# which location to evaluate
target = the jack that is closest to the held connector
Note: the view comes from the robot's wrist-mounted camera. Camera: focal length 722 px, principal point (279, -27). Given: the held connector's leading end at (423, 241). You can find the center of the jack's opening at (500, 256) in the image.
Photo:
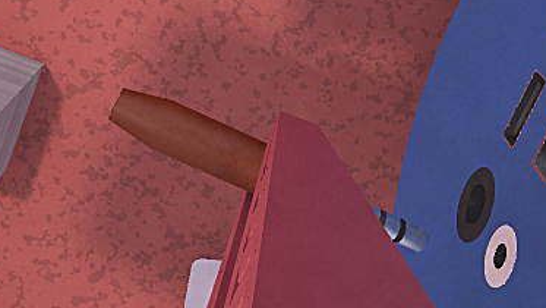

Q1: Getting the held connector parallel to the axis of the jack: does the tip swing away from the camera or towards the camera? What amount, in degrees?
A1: Towards, 5.2°

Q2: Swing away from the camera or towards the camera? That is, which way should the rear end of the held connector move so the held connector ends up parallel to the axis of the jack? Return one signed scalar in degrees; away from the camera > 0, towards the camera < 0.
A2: +5.2

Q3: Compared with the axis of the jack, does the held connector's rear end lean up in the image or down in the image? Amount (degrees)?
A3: Up, 3.8°

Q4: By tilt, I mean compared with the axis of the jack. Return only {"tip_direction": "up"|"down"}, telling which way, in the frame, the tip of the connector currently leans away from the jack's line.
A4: {"tip_direction": "down"}

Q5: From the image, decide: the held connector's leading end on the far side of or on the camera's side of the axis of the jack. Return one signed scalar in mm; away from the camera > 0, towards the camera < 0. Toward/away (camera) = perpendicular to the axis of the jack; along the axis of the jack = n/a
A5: +3.1

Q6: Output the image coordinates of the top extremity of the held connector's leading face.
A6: (426, 233)

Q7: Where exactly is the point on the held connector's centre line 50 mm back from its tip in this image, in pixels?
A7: (122, 106)

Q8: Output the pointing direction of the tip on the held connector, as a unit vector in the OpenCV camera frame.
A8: [0.88, 0.44, 0.16]

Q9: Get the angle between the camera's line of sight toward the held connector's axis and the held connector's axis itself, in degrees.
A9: 62.9°

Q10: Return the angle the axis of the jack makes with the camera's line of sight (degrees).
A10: 62.8°

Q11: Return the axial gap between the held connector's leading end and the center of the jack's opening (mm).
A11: 10.8 mm

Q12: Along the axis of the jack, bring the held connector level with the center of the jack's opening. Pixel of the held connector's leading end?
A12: (487, 265)
